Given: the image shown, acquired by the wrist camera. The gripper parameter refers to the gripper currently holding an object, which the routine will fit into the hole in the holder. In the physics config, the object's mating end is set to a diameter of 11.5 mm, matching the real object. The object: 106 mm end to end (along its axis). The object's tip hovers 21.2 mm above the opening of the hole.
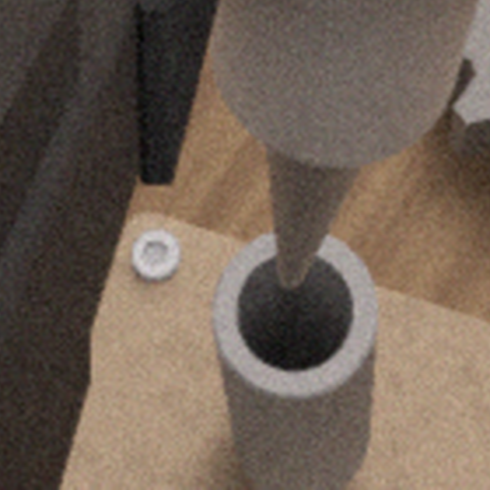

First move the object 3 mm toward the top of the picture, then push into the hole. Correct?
No. Tilt the object's back end 5° left and 6° toward the bottom of the picture, pivoting on its leading end. Then make that move, and guide it straight in.
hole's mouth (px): (294, 311)
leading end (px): (290, 277)
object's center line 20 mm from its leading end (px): (308, 185)
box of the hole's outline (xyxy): [235, 251, 353, 372]
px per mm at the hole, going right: 9.9
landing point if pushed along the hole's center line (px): (294, 337)
